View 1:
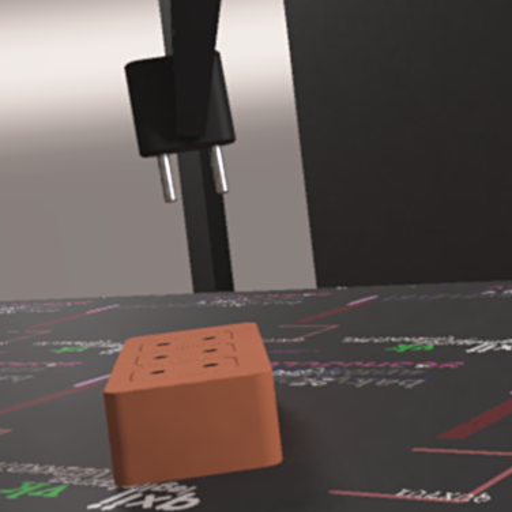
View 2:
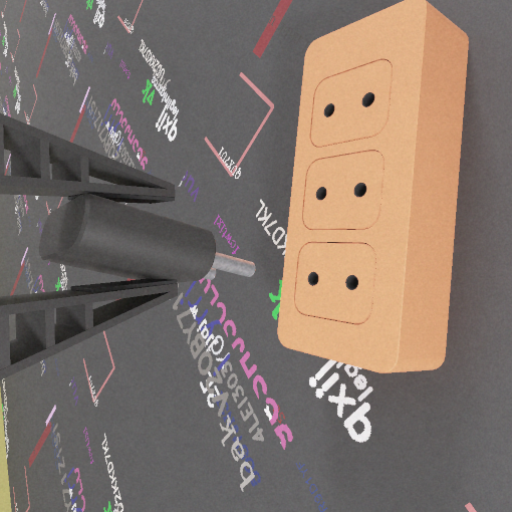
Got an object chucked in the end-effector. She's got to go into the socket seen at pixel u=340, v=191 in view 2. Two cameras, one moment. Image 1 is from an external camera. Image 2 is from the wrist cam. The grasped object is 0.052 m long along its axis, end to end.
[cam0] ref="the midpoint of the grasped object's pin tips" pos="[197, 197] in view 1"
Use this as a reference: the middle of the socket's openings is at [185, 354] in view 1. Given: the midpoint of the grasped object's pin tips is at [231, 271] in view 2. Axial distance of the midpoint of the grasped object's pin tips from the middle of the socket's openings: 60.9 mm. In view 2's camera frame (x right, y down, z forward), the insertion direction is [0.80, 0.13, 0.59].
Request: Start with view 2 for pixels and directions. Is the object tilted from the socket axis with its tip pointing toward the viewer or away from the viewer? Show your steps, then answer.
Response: If it were straight, the object would be seen about 51° from end-on
It's seen about 55° from end-on
Its back end leans 55 - 51 = 4° away from the viewer, so its tip points toward the viewer
Final answer: Toward
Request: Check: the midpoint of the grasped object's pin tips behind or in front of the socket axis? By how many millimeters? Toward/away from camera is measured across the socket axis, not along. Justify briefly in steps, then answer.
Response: View 2: tip at [231, 271], socket at [340, 191]
View 1: tip at [197, 197], socket at [185, 354]
Let g be the gap along the axis, d the offset away from view 2's camera, and s the offset downward in view 2
s ≈ 34.4 mm
In view 2 it looks 22.1 mm out along the axis: 0.65 g + 0.76 d - 0.1 s = 22.1
In view 1 it looks 54.9 mm out along the axis: 0.99 g + 0.03 d - 0.14 s = 54.9
Solving: g = 60.9 mm, d = -18.5 mm
Final answer: In front, 18.5 mm
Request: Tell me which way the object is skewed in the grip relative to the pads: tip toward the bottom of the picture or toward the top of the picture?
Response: Down
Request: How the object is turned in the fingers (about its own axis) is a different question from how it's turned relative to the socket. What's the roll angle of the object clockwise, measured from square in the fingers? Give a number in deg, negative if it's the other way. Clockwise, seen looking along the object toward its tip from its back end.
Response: -6
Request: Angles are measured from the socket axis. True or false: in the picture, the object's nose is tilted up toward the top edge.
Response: False
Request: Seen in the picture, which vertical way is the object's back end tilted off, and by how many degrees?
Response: Up, 6°
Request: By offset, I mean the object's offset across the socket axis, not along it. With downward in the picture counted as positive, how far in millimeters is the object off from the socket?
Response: +34.4 mm
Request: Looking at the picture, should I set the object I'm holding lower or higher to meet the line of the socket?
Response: higher
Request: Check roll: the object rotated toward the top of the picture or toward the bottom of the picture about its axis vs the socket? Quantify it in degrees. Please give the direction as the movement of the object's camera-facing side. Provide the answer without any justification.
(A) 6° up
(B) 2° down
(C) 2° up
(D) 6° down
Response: A
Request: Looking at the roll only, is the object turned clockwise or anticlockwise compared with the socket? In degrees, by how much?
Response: Anticlockwise, 6°
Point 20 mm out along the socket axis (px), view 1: [179, 303]
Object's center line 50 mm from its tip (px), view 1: [172, 62]
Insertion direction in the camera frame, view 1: [0.11, 0.99, 0.04]
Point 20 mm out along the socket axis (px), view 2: [306, 181]
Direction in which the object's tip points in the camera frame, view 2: [0.82, 0.24, 0.53]
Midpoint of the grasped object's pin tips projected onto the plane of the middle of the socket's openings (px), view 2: [357, 286]
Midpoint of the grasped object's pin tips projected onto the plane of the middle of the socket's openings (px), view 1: [217, 364]
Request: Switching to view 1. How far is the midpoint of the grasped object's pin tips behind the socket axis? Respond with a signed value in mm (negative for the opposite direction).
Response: -37.1
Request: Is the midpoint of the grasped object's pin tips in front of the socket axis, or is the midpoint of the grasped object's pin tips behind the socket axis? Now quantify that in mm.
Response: In front, 37.1 mm
